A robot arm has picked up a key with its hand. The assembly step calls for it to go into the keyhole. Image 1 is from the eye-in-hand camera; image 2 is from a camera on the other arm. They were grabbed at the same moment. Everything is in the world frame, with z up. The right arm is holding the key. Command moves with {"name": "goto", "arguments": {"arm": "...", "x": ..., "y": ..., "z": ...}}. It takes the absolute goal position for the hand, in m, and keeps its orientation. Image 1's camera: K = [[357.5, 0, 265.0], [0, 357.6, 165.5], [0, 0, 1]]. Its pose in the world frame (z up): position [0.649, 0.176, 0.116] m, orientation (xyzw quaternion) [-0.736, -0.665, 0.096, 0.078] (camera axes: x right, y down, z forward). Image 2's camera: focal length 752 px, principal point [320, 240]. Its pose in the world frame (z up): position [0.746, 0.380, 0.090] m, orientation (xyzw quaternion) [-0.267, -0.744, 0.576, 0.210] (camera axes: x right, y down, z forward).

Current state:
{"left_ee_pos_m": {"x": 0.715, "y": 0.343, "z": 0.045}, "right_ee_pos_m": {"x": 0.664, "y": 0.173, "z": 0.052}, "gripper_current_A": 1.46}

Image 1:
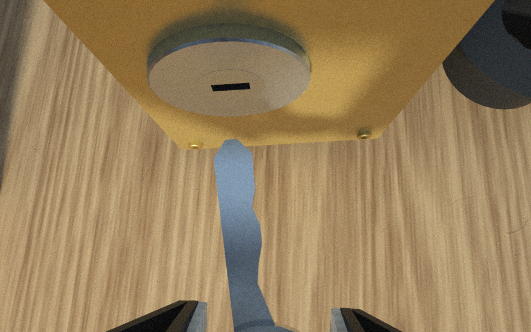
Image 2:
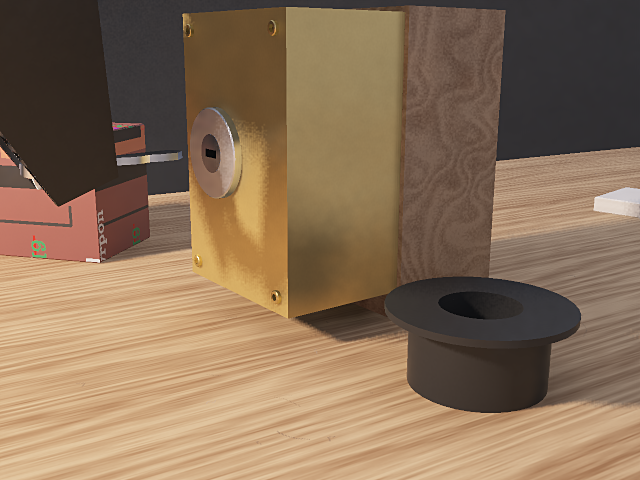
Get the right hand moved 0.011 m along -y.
{"name": "goto", "arguments": {"arm": "right", "x": 0.664, "y": 0.162, "z": 0.052}}

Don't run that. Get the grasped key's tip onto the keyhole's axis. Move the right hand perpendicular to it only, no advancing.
{"name": "goto", "arguments": {"arm": "right", "x": 0.664, "y": 0.173, "z": 0.051}}
